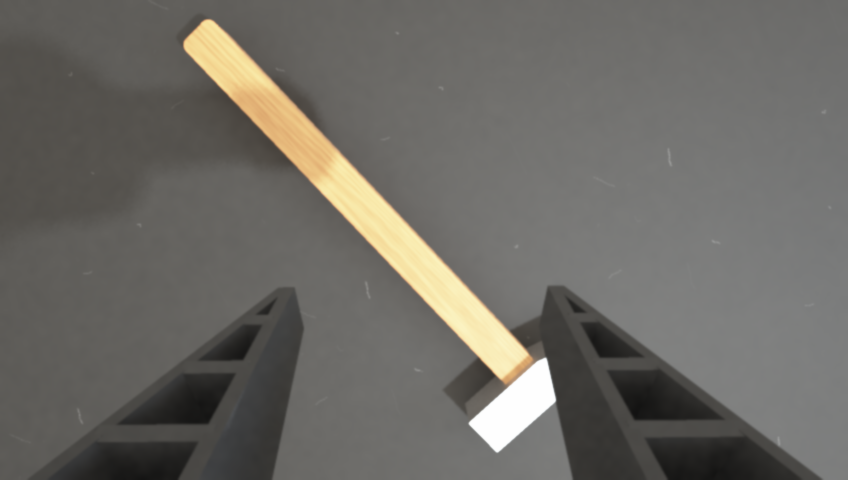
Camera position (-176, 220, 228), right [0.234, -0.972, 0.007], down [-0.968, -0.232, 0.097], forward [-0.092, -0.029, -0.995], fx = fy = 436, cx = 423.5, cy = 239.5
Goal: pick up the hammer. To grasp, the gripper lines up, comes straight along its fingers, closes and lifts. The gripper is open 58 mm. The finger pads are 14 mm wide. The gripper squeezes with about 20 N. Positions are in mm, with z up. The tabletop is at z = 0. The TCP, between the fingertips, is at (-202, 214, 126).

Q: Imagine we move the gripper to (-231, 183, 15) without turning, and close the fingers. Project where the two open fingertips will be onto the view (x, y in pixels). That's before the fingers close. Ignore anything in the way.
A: (409, 322) and (525, 321)

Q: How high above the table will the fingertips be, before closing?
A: 15 mm

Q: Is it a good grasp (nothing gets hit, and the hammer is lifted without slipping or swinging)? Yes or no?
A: No
